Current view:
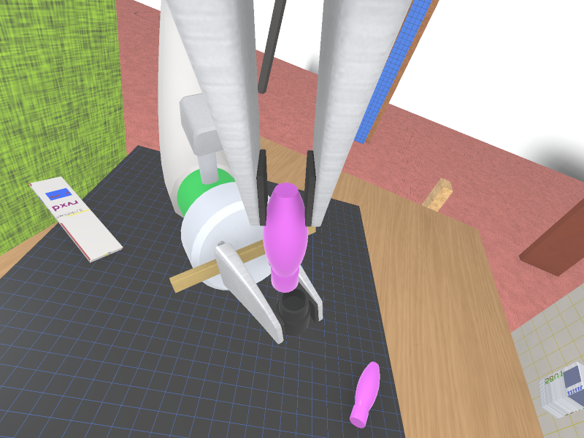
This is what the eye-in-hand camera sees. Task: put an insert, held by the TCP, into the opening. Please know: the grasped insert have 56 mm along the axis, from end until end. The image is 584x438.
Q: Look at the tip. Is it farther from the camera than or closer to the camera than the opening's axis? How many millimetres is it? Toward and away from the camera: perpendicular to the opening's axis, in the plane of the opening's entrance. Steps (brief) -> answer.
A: Tip at (284, 281), opening at (293, 299)
Gap along the axis ≈ 19.8 mm
Pushed straight in, it lands at (284, 302)
Its miss has a component of 3.2 px closer to the camera
Scale that way ≈ 1.72 px/mm
Offset = 3.2 / 1.72 = 1.9 mm
=> Closer, 1.9 mm
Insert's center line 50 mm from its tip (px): (285, 203)
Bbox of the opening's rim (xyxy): [281, 288, 306, 310]
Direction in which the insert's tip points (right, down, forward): [-0.02, 0.70, 0.71]
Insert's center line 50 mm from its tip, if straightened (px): (285, 203)
